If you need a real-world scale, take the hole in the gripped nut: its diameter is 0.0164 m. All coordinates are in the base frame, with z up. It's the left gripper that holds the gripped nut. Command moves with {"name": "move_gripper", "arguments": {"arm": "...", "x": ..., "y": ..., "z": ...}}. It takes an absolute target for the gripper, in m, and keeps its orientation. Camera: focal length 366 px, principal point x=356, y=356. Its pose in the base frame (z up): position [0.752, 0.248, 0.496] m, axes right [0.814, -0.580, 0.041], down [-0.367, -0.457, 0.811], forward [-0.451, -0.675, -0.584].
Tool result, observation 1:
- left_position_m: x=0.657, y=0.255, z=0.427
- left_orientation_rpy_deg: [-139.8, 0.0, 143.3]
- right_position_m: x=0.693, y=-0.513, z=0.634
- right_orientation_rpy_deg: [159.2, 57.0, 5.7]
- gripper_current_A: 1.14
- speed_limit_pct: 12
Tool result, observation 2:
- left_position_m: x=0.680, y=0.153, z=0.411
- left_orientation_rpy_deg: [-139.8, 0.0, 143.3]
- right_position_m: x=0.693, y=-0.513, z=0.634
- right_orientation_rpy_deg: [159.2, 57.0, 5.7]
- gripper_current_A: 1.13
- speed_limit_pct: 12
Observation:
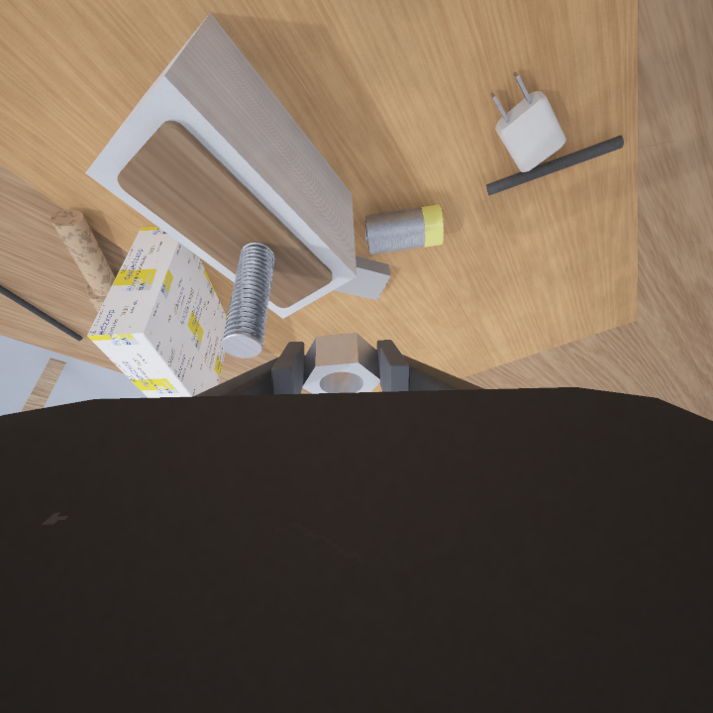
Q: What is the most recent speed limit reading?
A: 12%
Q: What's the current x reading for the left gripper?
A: 0.680
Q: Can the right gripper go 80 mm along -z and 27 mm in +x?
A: {"name": "move_gripper", "arguments": {"arm": "right", "x": 0.720, "y": -0.513, "z": 0.554}}
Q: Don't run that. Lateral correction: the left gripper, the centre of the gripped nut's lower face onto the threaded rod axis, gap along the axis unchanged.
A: {"name": "move_gripper", "arguments": {"arm": "left", "x": 0.649, "y": 0.177, "z": 0.411}}
